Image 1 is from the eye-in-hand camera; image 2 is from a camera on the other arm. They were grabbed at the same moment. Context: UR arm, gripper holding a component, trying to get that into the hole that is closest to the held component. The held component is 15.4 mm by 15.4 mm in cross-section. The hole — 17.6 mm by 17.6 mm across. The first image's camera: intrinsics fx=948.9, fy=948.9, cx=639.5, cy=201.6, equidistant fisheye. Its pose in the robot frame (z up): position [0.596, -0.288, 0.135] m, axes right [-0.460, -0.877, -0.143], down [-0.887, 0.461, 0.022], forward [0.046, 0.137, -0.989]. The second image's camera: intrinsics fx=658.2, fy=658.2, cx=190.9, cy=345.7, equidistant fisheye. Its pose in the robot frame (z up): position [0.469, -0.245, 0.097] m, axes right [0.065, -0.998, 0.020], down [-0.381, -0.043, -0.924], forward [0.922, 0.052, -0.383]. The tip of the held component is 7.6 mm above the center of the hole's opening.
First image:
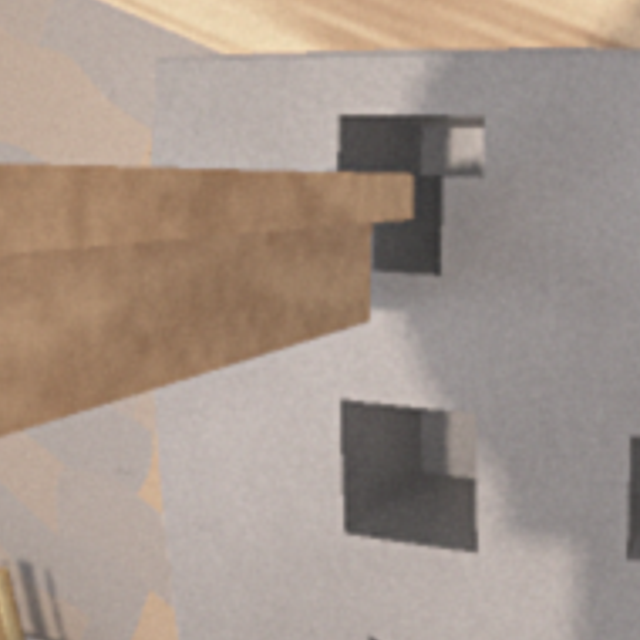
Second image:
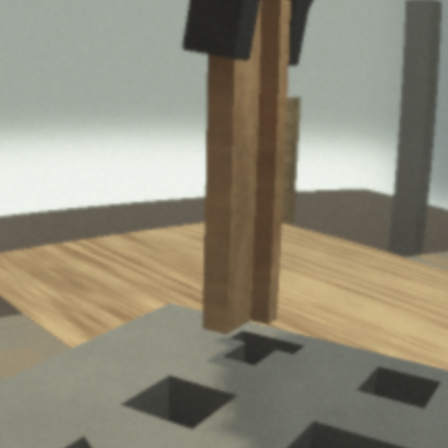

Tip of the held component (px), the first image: (344, 246)
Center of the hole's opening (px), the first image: (407, 194)
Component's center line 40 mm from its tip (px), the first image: (89, 280)
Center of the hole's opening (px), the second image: (256, 348)
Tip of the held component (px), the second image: (231, 321)
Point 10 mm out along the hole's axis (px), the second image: (258, 309)
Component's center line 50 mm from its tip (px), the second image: (238, 99)
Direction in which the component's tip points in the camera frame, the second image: [-0.01, 0.93, 0.37]
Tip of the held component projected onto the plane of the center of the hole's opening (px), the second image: (230, 352)
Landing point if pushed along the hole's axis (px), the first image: (373, 241)

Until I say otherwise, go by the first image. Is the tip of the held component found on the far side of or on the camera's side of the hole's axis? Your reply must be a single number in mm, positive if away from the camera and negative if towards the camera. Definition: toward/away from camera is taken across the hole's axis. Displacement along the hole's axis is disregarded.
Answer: +5
